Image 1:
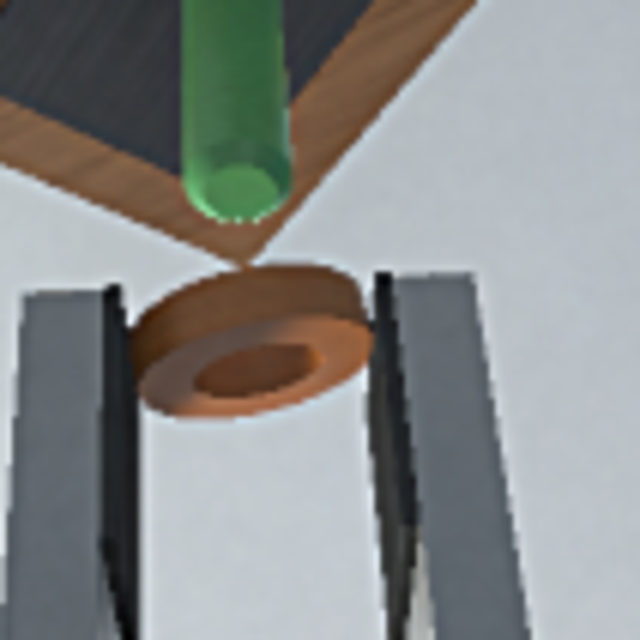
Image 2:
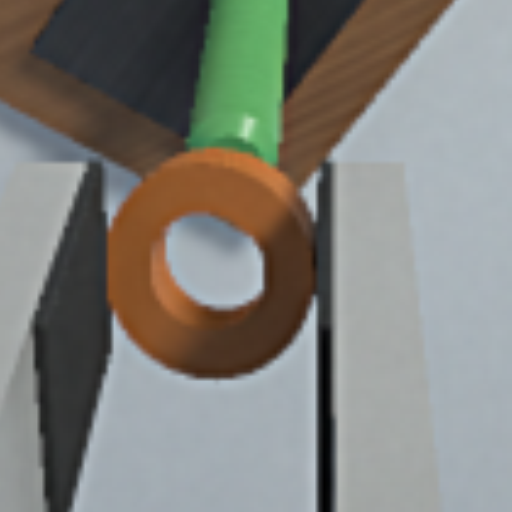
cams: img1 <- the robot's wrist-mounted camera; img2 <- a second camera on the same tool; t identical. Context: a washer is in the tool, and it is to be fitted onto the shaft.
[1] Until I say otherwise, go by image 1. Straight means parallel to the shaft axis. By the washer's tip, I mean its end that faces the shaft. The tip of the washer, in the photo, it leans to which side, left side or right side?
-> left

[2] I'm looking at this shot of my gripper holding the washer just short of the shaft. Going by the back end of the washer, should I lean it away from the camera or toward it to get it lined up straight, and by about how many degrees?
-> Toward the camera, 20°
